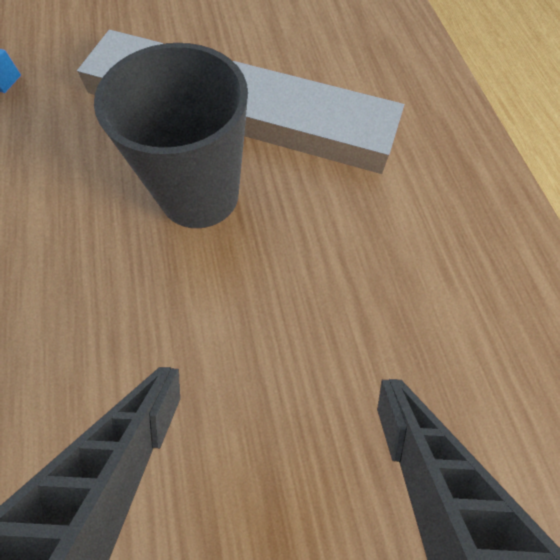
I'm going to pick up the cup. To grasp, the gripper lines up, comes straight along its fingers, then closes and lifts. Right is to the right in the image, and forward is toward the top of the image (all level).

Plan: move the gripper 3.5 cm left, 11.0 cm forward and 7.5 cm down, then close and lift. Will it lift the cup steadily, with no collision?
No
